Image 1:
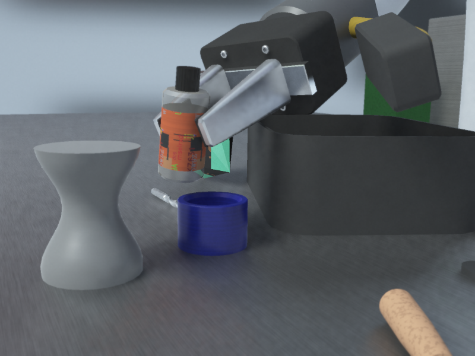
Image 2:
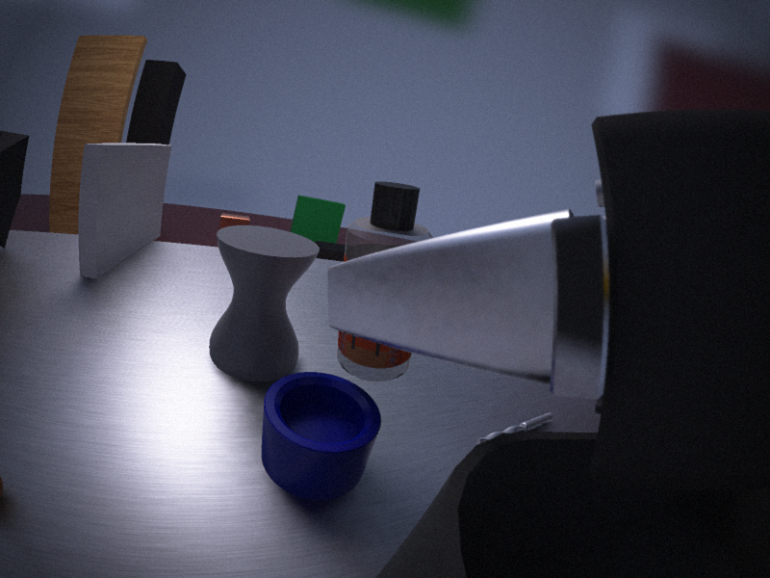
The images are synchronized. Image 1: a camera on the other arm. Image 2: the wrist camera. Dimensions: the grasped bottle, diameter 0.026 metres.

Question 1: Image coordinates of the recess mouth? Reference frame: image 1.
(212, 198)
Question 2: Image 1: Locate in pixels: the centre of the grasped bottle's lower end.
(180, 176)
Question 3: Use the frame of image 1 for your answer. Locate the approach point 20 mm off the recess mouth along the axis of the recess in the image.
(212, 162)
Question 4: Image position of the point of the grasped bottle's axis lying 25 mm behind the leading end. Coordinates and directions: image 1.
(183, 134)
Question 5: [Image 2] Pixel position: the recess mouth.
(323, 406)
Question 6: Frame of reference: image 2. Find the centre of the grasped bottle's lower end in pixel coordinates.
(373, 361)
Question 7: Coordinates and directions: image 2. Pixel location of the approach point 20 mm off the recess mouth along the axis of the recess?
(335, 357)
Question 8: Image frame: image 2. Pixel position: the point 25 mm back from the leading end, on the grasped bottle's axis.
(381, 300)
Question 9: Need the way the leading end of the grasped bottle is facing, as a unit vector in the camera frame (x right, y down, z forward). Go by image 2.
[-0.14, 0.89, 0.43]
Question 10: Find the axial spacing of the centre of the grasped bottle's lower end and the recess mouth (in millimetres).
9.9
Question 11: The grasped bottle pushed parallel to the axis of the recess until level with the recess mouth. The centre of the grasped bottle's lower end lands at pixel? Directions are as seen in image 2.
(366, 383)
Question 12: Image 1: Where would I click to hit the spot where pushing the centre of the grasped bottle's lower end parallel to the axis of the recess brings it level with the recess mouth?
(180, 193)
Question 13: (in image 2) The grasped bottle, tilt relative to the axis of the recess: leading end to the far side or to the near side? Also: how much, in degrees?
6° to the far side
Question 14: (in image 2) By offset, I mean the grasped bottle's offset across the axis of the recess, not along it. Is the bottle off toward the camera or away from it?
away
